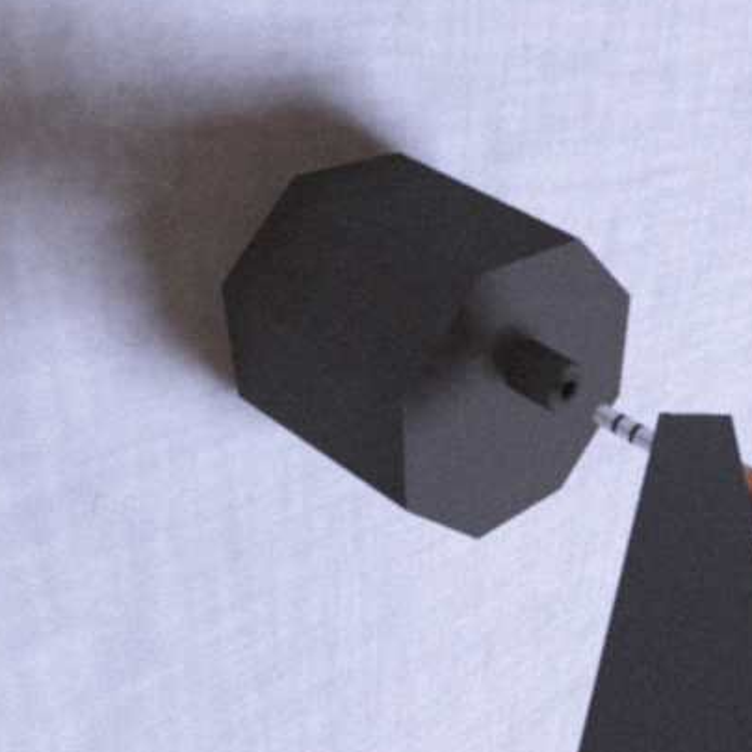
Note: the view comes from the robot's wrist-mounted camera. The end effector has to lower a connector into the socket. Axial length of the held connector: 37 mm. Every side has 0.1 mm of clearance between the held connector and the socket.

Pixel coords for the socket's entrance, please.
(568,389)
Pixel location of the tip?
(598,412)
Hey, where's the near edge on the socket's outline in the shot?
(562,386)
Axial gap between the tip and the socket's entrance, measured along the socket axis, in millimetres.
6.4 mm
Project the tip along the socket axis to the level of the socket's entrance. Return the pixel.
(568,395)
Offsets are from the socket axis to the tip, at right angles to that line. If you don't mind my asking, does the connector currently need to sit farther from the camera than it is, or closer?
closer
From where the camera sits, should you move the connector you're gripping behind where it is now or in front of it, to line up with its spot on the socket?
In front
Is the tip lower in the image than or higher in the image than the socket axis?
Lower
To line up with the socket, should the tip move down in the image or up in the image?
Up
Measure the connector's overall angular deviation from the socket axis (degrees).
0
